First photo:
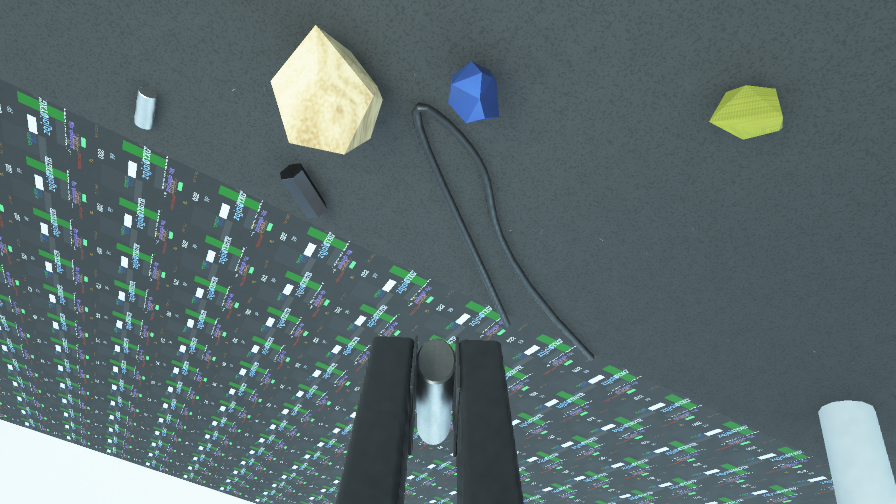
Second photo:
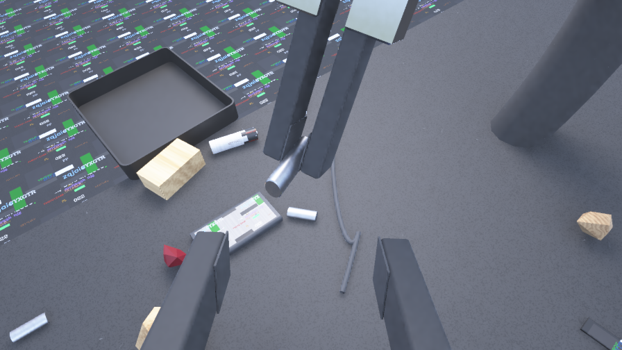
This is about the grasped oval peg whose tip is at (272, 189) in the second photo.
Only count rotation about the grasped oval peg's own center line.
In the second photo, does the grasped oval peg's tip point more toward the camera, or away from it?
Toward
